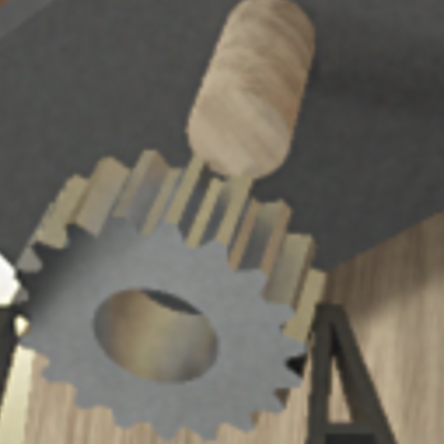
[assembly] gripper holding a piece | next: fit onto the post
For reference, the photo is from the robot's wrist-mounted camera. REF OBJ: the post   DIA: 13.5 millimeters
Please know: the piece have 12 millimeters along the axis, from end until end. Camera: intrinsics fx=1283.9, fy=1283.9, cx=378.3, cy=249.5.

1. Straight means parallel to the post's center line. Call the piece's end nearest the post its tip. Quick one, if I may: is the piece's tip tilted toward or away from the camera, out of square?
Toward
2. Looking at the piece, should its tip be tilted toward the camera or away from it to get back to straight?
away
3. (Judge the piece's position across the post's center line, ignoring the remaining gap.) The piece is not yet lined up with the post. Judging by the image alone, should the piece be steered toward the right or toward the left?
Toward the right
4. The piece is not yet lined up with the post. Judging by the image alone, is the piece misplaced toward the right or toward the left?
Toward the left
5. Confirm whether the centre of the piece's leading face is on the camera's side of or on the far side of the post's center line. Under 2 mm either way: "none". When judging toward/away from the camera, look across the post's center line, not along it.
Far side
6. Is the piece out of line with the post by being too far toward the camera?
No
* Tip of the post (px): (238, 136)
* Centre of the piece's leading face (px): (184, 269)
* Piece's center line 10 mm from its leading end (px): (160, 327)
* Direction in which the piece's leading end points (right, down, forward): [0.15, -0.63, 0.76]
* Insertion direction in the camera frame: [0.08, -0.59, 0.81]
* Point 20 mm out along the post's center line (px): (210, 222)
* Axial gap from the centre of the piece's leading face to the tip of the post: 25.6 mm
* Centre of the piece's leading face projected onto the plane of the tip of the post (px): (222, 154)
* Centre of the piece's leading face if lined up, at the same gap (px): (202, 249)
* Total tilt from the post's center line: 6 deg
